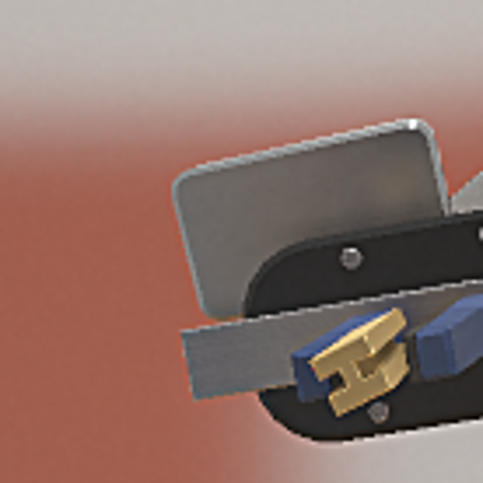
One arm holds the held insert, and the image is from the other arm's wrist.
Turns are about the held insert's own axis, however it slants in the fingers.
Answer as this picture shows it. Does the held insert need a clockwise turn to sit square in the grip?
yes
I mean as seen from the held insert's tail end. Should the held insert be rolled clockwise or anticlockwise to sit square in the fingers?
anticlockwise
